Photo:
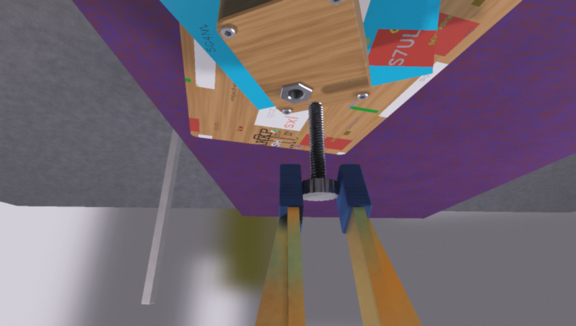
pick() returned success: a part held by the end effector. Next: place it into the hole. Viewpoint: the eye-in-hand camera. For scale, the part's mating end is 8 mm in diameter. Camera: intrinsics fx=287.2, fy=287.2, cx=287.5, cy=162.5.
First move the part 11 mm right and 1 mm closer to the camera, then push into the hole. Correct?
No. That move goes the wrong way. Shift the part 11 mm left and 1 mm closer to the camera. Then slide it straight in.
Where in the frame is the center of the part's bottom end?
[315, 105]
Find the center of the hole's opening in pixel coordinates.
[295, 94]
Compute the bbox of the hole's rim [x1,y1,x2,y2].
[287, 89, 303, 99]
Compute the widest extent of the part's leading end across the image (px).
14 px
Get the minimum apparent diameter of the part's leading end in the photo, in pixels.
7 px
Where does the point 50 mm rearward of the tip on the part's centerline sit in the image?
[318, 193]
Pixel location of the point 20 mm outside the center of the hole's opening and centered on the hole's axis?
[295, 126]
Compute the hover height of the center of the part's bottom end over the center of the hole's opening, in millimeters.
6 mm
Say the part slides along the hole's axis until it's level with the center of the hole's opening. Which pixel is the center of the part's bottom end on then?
[315, 95]
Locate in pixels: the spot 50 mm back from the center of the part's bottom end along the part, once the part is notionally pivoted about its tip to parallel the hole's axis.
[317, 192]
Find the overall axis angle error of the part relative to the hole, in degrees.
2°
